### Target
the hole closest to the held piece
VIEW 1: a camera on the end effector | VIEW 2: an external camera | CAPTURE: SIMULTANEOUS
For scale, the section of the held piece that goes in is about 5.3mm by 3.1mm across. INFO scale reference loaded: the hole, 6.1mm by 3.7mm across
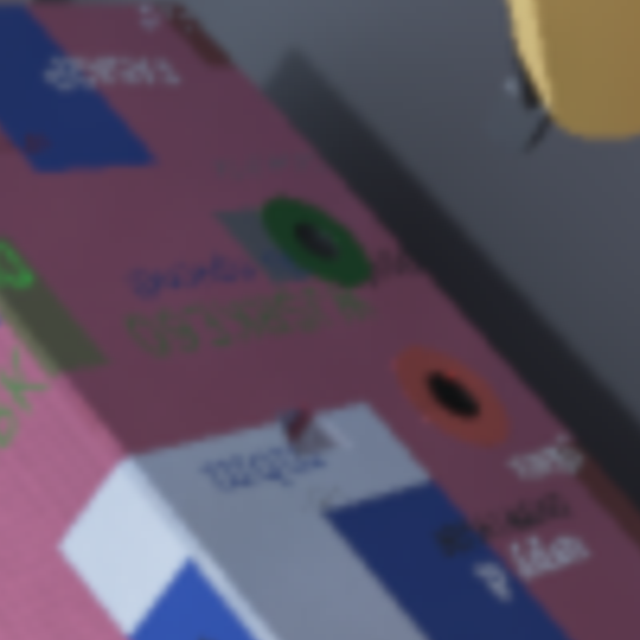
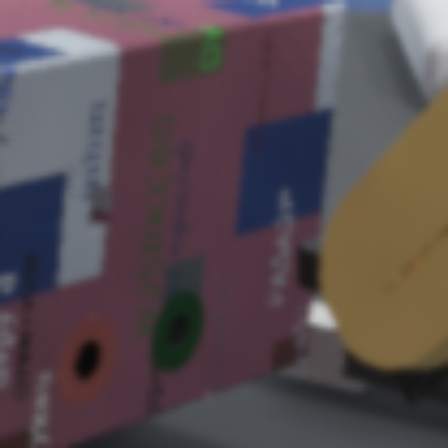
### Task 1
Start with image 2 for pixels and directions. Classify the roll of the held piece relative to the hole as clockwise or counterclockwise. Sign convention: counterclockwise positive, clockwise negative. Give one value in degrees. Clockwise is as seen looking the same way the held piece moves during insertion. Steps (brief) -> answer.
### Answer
Across its leading end, its midline runs from [303, 278] to [304, 238]
Matched to the hole, that would run from [299, 281] to [308, 235]
So it's rolled about 19° counterclockwise
Final answer: +19
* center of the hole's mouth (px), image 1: [308, 430]
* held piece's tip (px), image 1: [507, 139]
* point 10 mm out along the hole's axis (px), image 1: [388, 323]
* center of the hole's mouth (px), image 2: [100, 207]
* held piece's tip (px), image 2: [304, 258]
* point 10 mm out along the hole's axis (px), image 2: [176, 230]
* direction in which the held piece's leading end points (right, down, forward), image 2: [-0.93, -0.32, 0.19]
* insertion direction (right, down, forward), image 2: [-0.90, -0.28, 0.34]
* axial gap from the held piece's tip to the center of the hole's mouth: 25.8 mm
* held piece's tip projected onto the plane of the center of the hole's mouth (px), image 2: [105, 197]
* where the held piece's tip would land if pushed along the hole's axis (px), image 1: [292, 424]
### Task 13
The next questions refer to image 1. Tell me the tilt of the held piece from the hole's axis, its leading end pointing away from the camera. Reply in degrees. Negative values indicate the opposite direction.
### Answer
-7
